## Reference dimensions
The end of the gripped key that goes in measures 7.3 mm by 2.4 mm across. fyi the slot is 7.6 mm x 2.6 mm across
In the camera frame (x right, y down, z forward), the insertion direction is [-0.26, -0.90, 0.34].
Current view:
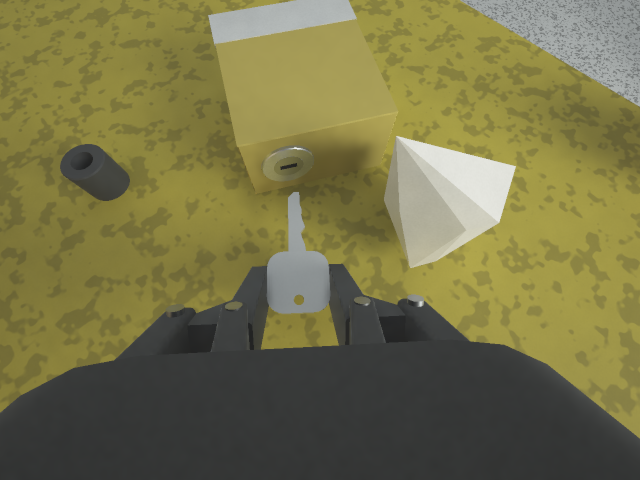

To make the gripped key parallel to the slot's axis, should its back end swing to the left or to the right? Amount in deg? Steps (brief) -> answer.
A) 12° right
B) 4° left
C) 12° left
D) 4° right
Tip at [296, 193]
50 mm back along its center line: [299, 307]
If it were straight, that would be at [326, 303]
The difference has a component of 27.8 px to the left
At about 2.6 px/mm, that's 27.8 / 2.6 = 10.7 mm
Its back end leans asin(10.7 / 50) = 12° that way, so its tip points to the right
Answer: A
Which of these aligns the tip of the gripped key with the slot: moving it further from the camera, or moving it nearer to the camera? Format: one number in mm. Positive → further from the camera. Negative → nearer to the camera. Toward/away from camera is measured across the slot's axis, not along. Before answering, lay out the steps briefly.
Tip at [296, 193], slot at [288, 166]
Gap along the axis ≈ 11.3 mm
Pushed straight in, it lands at [290, 172]
Its miss has a component of 5.8 px further from the camera
Scale that way ≈ 1.29 px/mm
Offset = 5.8 / 1.29 = 4.5 mm
Answer: -4.5
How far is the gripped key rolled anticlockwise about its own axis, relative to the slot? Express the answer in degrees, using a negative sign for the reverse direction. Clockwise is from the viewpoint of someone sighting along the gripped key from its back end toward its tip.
-3
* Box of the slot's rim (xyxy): [280, 162, 297, 170]
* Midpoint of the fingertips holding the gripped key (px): [298, 284]
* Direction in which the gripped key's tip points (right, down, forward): [-0.05, -0.94, 0.35]
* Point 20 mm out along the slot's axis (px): [299, 205]
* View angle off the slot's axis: 55°
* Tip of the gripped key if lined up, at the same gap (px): [294, 188]
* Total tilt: 12°
